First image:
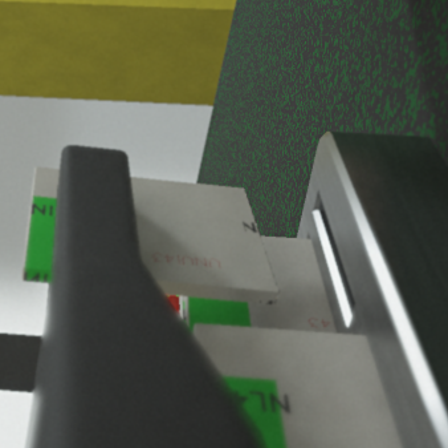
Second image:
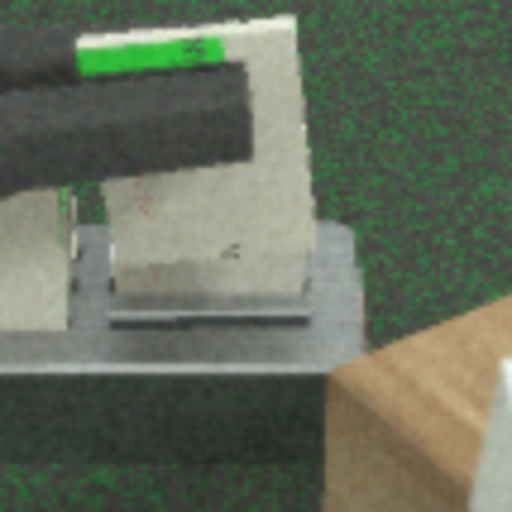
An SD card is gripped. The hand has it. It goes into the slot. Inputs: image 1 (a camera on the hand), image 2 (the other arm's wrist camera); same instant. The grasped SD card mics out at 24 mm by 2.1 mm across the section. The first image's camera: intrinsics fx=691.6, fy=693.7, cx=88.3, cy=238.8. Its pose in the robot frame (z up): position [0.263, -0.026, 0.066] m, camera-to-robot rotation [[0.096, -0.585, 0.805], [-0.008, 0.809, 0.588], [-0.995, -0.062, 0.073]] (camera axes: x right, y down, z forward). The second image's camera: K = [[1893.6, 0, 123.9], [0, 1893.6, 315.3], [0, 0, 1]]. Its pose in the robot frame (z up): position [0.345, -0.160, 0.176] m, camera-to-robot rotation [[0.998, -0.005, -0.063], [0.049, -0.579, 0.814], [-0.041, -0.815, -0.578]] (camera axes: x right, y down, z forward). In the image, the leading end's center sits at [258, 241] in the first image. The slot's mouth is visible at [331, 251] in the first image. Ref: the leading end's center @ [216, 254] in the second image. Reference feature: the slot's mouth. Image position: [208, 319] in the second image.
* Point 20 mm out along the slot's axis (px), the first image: [184, 242]
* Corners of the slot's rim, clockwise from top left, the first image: [318, 194], [353, 303], [347, 320], [314, 210]
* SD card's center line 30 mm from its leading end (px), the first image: [43, 219]
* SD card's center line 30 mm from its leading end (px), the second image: [187, 46]
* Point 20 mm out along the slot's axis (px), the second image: [205, 180]
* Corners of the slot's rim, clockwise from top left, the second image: [109, 313], [308, 312], [309, 325], [108, 326]
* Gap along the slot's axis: 10 mm
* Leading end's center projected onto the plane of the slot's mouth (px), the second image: [217, 320]
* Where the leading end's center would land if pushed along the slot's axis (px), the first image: [330, 245]
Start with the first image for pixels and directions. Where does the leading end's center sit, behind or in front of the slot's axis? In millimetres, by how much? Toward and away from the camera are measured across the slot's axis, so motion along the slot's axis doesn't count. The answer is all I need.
Behind, 1 mm
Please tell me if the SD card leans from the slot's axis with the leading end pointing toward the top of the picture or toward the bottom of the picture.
Down
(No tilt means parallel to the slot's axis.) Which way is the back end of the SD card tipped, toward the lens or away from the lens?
Toward the lens
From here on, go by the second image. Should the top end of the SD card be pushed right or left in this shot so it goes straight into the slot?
Right.
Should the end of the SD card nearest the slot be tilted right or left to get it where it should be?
left
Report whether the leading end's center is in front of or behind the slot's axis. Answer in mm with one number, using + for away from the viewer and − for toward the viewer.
0
